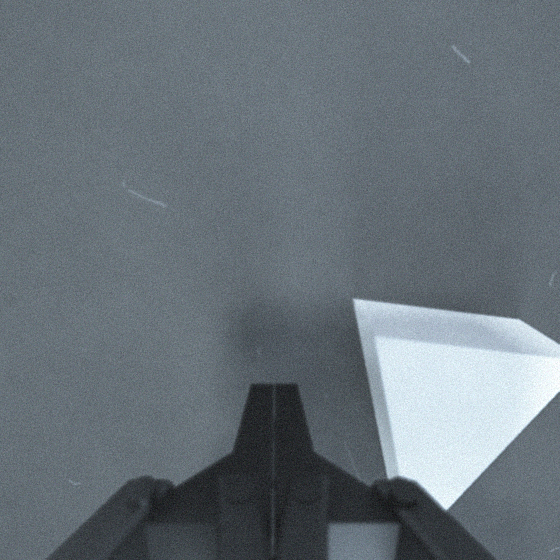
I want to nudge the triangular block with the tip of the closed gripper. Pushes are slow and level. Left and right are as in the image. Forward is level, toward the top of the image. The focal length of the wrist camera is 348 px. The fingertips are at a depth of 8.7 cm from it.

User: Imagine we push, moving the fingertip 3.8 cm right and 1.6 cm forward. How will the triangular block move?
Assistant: It slides, and turns clockwise by about 30° (seen from above).

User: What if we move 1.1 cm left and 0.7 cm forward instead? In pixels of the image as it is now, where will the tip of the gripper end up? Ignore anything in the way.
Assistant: (228, 386)
